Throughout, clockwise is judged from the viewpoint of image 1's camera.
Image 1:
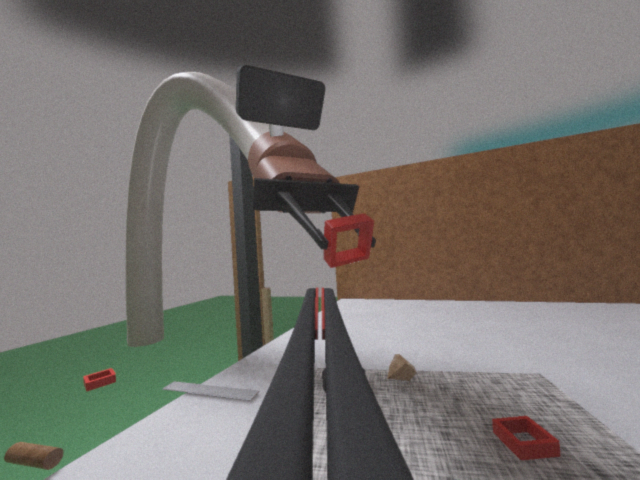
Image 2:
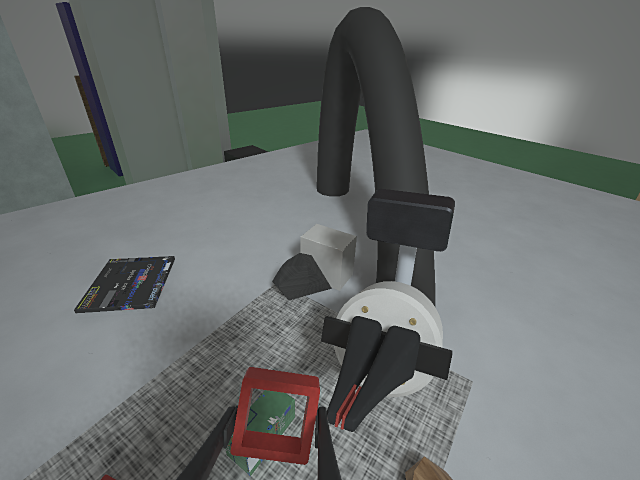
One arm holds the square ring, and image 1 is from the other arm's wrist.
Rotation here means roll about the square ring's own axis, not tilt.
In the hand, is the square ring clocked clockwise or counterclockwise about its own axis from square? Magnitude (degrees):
Counterclockwise, 10°
